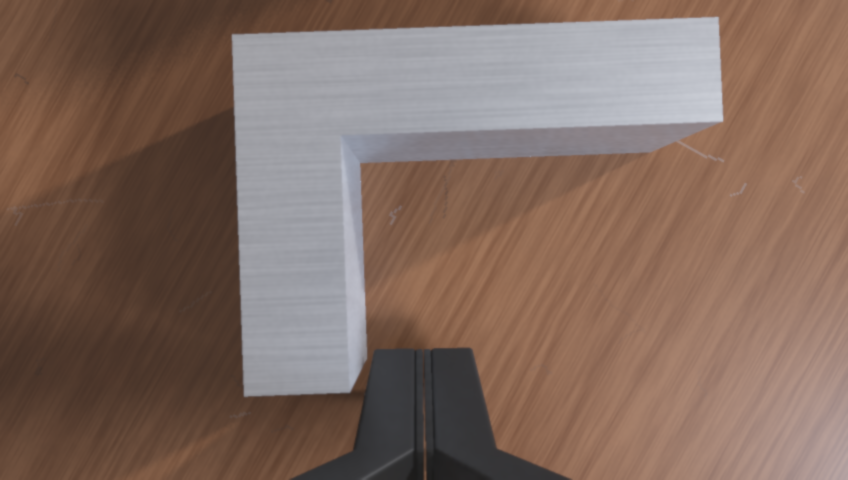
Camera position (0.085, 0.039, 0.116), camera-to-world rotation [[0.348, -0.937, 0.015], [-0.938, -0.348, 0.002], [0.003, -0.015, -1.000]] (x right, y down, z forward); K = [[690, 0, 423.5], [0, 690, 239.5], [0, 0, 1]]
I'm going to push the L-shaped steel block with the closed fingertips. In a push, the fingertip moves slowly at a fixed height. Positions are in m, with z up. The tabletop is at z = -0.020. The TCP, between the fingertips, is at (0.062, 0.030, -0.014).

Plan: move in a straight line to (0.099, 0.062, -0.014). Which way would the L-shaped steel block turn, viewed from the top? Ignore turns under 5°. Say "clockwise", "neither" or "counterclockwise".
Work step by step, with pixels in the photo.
The push goes from (423, 380) to (333, 136).
In the photo, it goes mostly up.
The center of mass is at (415, 157). Projected to the push's height, it's at (415, 164).
The push's line passes left of the center of mass.
Pushing up, left of the center of mass, turns it clockwise.
Answer: clockwise
